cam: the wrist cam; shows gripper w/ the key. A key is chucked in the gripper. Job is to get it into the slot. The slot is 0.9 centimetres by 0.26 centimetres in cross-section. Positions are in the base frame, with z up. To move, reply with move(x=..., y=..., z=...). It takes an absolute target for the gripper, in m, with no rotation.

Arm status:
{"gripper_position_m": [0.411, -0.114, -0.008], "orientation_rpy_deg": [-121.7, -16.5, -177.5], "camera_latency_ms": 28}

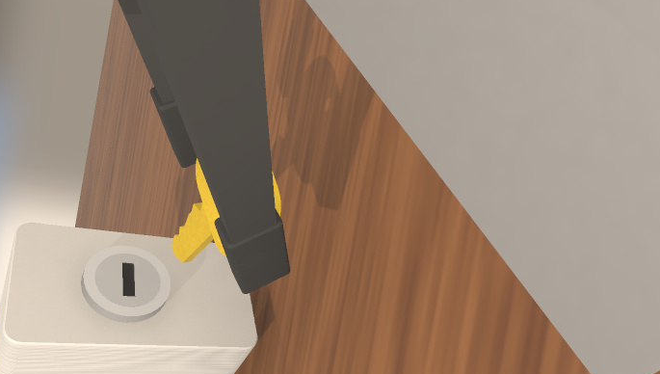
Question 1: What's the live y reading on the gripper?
-0.114
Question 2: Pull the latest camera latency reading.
28 ms
